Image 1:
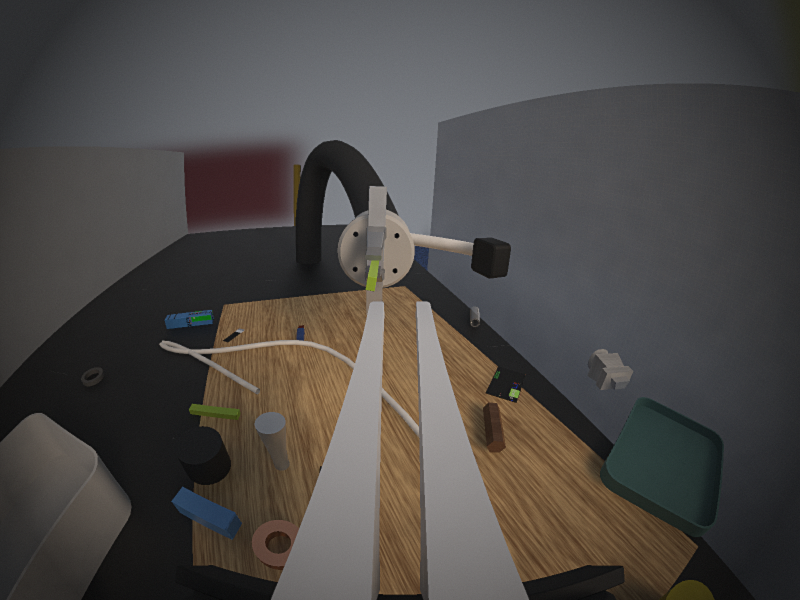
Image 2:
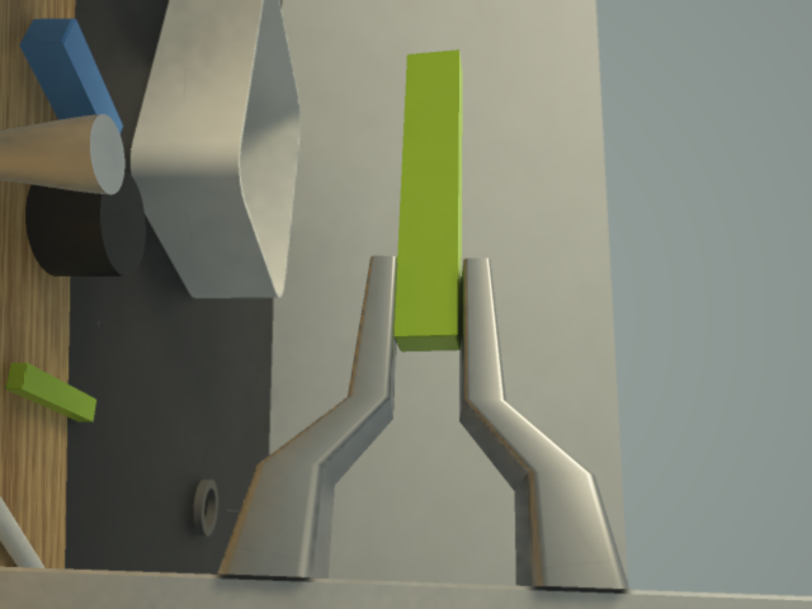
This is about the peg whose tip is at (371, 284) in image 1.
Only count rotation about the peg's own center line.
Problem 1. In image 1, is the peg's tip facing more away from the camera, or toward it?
toward

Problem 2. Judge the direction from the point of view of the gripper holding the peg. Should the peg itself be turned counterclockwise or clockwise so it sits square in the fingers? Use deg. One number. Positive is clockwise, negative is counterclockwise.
8
